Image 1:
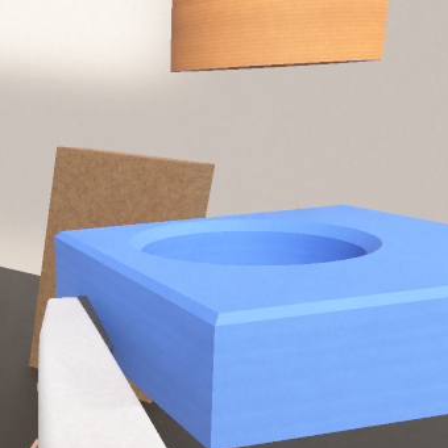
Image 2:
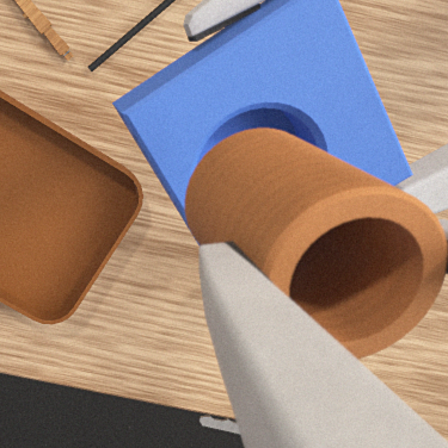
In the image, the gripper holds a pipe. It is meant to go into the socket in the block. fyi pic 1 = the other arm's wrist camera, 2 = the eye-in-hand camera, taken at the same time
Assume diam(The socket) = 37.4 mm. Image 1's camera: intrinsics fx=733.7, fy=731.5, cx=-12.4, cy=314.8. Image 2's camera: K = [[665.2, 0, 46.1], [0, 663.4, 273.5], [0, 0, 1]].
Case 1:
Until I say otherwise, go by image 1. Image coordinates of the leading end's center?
[271, 66]
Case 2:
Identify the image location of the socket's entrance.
[249, 239]
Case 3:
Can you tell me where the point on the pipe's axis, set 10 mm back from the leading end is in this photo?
[274, 6]
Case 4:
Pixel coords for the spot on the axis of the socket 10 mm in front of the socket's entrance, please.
[252, 181]
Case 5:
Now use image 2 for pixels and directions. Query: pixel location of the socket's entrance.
[259, 173]
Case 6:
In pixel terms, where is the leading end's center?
[253, 197]
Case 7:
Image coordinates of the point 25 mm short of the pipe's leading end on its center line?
[294, 231]
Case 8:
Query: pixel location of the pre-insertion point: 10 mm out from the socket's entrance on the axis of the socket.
[272, 182]
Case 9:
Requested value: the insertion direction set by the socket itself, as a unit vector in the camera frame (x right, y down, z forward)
[-0.07, -0.41, 0.91]
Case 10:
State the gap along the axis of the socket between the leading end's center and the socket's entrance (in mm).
29
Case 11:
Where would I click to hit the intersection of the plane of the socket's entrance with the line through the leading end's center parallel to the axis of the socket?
[217, 167]
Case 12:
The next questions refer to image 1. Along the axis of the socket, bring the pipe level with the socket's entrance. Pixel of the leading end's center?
[263, 226]
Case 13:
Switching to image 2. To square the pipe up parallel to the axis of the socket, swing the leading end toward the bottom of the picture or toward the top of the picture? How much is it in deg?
0 degrees
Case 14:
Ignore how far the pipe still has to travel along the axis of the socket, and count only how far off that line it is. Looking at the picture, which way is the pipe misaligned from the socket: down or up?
Up
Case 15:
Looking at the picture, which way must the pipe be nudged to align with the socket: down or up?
Down
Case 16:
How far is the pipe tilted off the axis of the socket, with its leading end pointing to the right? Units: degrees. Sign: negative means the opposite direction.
0
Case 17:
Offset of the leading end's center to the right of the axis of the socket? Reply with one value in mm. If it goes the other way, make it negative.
-13
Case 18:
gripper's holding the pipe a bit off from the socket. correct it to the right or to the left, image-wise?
to the right
